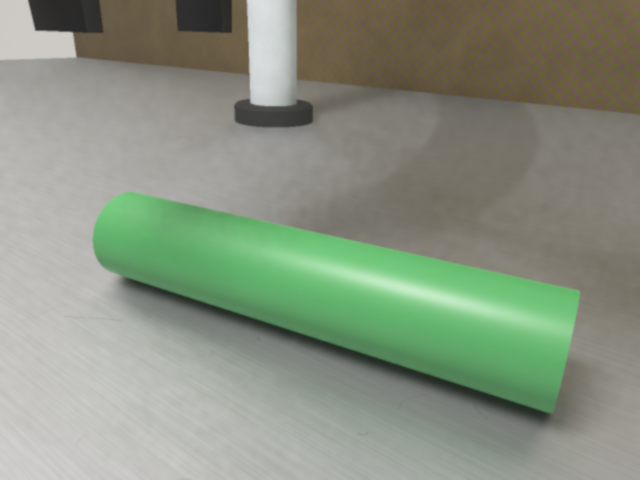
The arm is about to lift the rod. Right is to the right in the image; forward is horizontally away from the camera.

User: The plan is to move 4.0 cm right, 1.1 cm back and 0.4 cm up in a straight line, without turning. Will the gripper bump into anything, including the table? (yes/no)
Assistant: no
